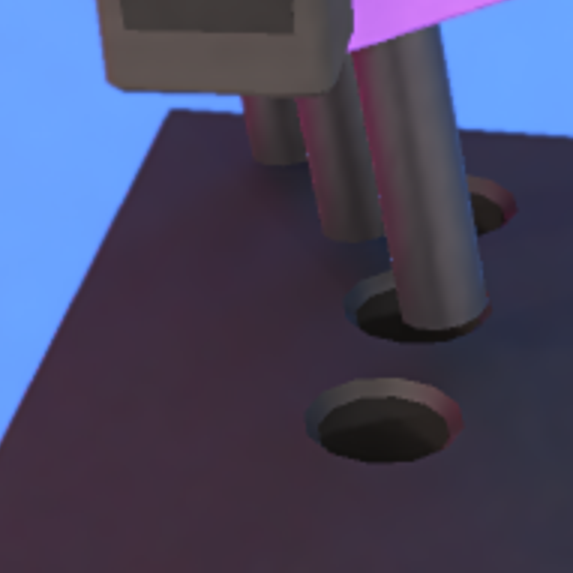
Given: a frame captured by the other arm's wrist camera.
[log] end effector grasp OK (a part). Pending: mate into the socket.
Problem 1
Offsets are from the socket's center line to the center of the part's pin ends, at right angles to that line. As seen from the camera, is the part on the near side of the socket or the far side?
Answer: far
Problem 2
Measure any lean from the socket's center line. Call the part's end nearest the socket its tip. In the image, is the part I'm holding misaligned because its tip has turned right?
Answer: Yes
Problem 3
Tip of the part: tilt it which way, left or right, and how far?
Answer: 10° to the left
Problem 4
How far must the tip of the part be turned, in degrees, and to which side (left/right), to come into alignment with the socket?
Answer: 10 degrees, left
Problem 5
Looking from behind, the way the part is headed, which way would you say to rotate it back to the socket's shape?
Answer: Clockwise.
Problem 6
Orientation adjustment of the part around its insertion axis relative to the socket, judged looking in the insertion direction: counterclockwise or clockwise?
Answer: clockwise
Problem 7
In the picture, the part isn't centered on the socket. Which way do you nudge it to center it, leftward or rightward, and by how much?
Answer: Rightward, 3 mm
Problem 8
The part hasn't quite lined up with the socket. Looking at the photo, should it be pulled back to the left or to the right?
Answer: It should be pulled back to the right.
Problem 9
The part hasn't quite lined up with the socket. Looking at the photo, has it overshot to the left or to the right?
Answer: It has overshot to the left.
